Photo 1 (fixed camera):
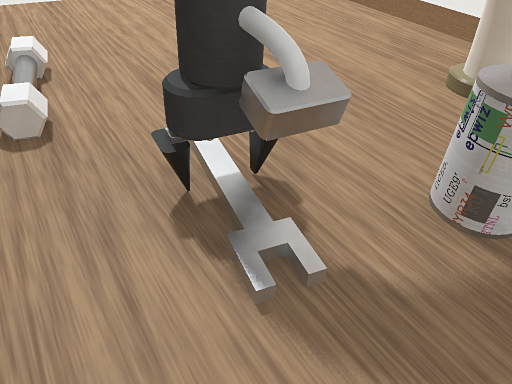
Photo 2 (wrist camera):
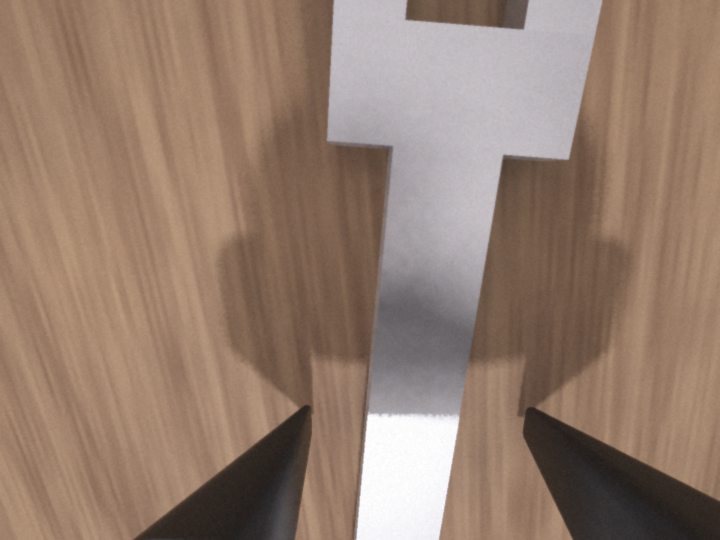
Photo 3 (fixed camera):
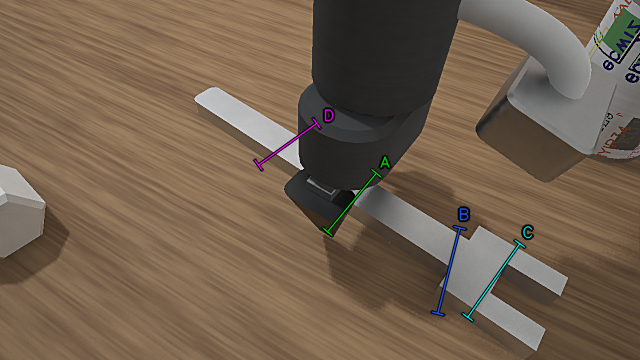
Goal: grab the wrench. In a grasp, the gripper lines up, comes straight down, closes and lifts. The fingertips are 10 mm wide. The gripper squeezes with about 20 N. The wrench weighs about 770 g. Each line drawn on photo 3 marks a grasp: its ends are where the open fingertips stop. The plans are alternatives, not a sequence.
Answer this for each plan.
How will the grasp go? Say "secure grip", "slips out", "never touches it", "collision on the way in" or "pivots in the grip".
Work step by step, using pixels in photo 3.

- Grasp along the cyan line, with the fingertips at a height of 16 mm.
Open fingertips: [467, 317] and [519, 243]
Way in: clear.
Between the pads: nothing. They close 2 mm short of it.
Answer: never touches it

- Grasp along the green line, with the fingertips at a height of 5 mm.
Open fingertips: [327, 231] and [376, 173]
Way in: clear.
The fingers overlap it by 9 mm from their tips.
Width at the pads: 23 mm
Once gripped, the pads press on it head-on.
Weight: about 770 g
Center of mass: [356, 195], 0 mm horizontally from the middle of where it's gripped
The pads can hold that.
Answer: secure grip
